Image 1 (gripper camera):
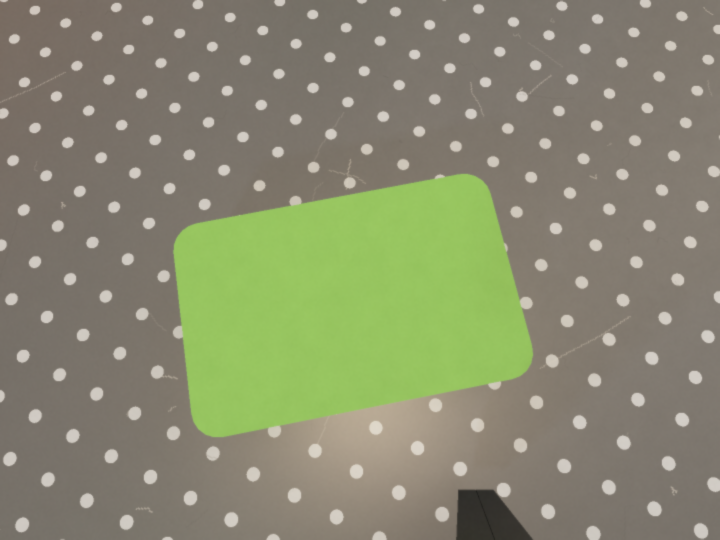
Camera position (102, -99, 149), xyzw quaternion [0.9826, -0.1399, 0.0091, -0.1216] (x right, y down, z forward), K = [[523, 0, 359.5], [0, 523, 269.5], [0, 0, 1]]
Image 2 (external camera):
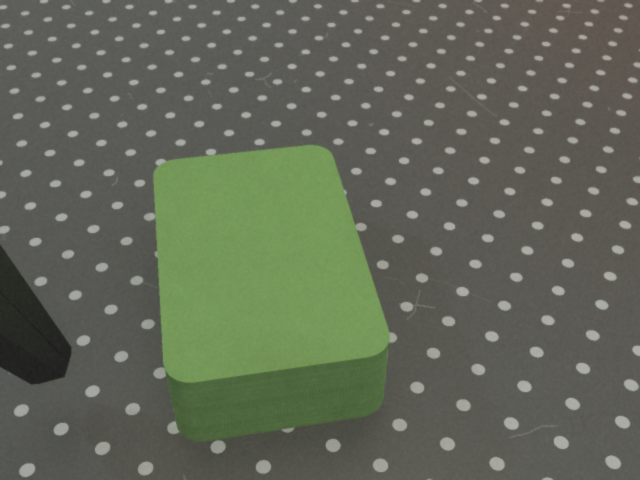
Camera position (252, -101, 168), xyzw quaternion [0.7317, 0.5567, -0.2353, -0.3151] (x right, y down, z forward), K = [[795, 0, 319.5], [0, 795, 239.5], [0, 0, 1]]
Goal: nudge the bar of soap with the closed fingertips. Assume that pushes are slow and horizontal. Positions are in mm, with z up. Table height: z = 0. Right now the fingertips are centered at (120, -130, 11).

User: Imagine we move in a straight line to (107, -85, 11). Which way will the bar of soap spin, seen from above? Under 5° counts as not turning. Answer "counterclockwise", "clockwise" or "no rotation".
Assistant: no rotation
